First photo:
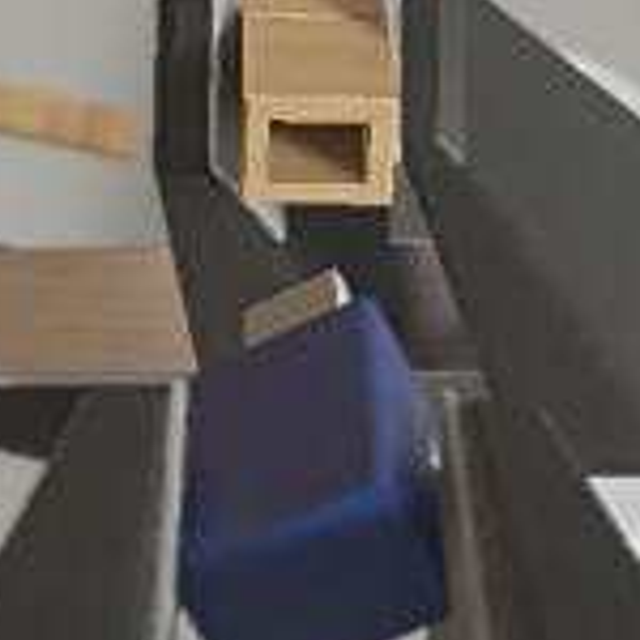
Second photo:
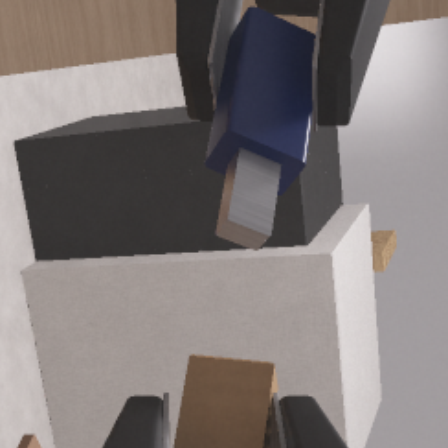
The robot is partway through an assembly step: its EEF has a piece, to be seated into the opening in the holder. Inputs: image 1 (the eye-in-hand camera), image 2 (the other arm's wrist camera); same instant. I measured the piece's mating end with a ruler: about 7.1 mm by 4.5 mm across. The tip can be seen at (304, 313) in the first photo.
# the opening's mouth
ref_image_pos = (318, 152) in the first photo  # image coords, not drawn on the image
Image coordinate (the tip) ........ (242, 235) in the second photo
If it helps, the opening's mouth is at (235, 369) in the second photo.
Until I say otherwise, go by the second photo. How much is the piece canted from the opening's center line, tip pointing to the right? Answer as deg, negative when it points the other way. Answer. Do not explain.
-0.1
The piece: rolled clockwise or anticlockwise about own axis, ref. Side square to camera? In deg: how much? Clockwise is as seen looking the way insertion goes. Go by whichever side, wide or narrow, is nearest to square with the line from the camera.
anticlockwise, 19.5°
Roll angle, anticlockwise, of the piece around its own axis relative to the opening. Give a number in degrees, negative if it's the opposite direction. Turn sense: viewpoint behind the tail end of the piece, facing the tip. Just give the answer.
28.9
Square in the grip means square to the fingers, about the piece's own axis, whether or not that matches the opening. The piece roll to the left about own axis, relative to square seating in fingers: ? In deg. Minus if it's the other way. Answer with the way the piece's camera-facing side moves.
-28.8
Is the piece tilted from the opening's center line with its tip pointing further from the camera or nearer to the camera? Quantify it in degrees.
nearer, 9.5°
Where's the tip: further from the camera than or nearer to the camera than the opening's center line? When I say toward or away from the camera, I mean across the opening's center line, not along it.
nearer
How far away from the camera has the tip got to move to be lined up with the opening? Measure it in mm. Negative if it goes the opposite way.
2.3
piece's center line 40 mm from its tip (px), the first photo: (311, 586)
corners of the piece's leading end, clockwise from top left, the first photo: (246, 307), (335, 266), (362, 318), (274, 359)
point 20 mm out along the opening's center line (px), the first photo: (327, 283)
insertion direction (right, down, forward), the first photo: [0.02, -0.55, 0.83]
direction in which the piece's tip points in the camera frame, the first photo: [0.05, -0.41, 0.91]
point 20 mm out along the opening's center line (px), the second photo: (254, 245)
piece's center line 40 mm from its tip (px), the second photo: (273, 45)
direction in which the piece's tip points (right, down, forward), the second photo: [-0.16, 0.87, -0.47]
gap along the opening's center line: 20.0 mm
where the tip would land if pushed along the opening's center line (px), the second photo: (222, 361)
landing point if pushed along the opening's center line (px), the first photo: (297, 180)
